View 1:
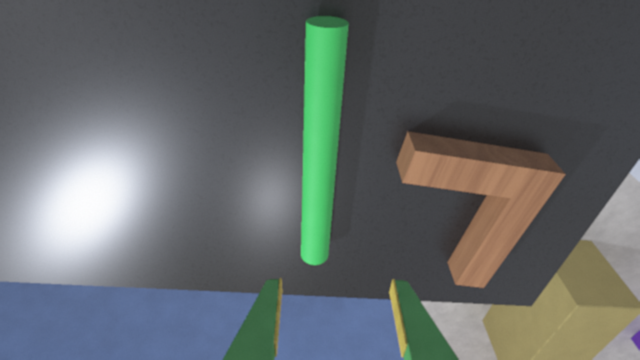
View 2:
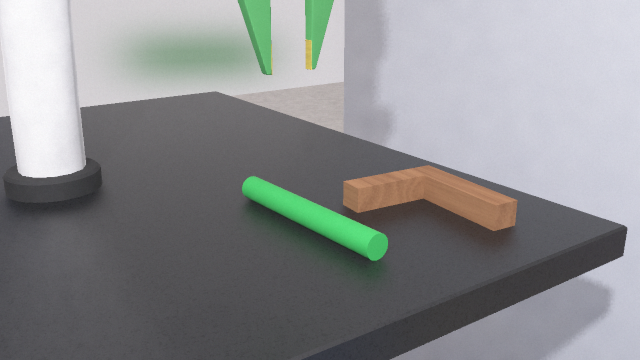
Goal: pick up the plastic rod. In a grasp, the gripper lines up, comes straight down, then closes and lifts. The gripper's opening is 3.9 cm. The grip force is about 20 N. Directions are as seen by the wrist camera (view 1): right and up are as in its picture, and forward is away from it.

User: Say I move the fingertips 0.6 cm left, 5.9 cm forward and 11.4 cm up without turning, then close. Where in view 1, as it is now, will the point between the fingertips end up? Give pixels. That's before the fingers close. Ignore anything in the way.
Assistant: (320, 31)

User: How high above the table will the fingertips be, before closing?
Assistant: 1.0 cm

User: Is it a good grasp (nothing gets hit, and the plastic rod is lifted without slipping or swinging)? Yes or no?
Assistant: Yes
